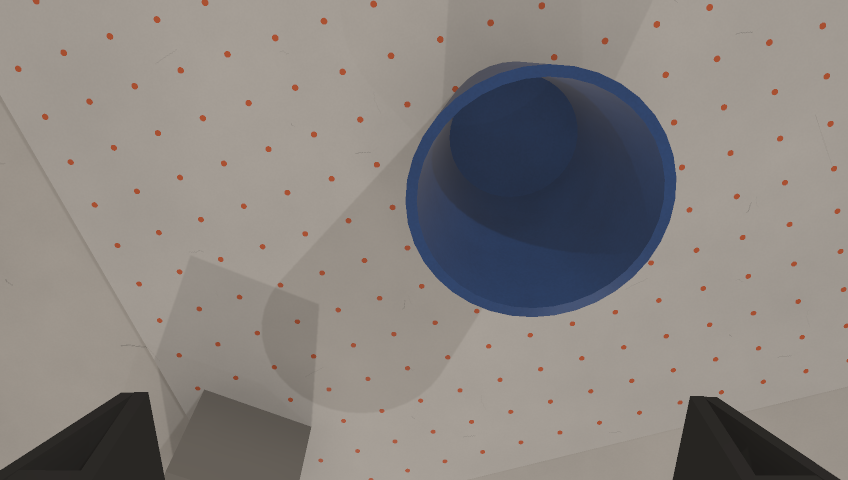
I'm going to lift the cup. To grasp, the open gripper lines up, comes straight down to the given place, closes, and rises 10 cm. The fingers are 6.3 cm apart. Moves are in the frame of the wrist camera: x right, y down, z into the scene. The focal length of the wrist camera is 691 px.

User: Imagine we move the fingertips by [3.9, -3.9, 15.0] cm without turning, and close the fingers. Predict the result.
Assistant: A finger hits the cup on the way in.

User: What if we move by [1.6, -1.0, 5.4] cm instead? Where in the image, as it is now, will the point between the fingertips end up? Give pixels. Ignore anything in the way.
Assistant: [502, 318]
